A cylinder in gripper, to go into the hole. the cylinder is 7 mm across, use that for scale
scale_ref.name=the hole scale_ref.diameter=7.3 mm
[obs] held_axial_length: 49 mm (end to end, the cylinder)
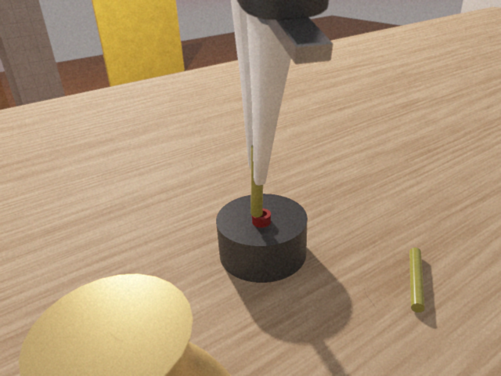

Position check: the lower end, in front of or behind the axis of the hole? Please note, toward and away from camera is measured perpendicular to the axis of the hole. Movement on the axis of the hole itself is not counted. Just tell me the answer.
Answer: In front
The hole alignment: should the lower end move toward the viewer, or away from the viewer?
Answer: Away
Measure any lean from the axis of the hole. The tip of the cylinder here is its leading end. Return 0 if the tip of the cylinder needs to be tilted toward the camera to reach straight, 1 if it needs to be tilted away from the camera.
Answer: 0
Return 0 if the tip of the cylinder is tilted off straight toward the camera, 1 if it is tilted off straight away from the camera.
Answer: 1
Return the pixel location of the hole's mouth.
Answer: [261, 213]
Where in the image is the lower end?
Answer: [256, 213]
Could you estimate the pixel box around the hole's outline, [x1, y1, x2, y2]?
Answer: [255, 210, 267, 217]
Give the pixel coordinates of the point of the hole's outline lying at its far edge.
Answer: [261, 210]
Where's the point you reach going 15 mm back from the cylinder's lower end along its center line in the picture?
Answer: [257, 194]
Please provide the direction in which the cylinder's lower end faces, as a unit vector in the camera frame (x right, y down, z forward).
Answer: [0.00, 0.74, 0.67]
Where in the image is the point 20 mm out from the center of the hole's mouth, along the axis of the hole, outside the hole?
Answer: [260, 185]
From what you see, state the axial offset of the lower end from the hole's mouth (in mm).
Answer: 2.0
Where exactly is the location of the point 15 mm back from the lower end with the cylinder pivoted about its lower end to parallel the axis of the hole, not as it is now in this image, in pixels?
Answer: [255, 191]
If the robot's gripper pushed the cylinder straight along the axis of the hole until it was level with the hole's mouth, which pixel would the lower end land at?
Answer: [256, 215]
